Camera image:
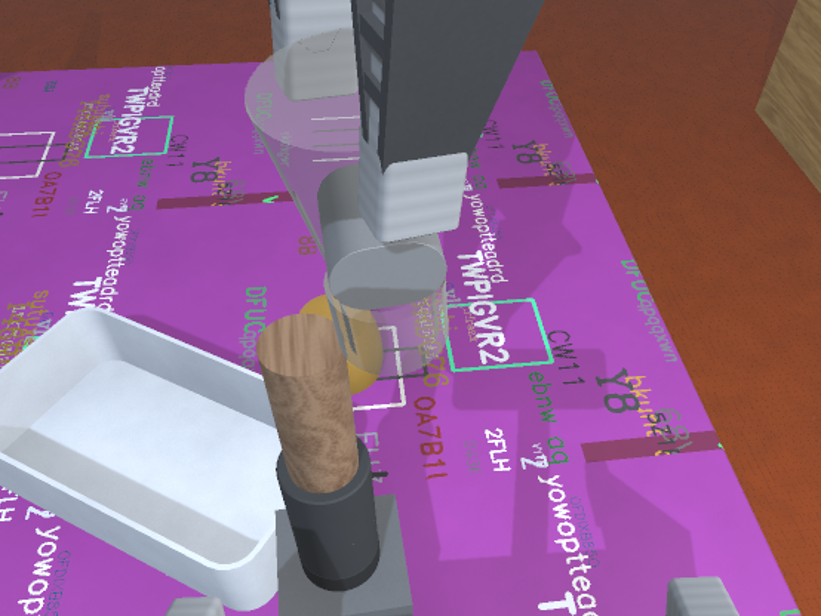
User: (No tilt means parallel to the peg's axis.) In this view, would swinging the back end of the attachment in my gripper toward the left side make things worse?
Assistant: Yes
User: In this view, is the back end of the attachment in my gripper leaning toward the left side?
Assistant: Yes
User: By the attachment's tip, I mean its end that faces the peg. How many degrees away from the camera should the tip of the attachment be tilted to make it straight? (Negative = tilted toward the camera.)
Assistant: -3.8°
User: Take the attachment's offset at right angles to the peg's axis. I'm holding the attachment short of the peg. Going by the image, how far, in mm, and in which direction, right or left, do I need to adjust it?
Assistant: 22 mm, left
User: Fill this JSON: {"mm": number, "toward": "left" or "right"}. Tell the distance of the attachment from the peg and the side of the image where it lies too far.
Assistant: {"mm": 22, "toward": "right"}
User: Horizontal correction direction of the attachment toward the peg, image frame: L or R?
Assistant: L
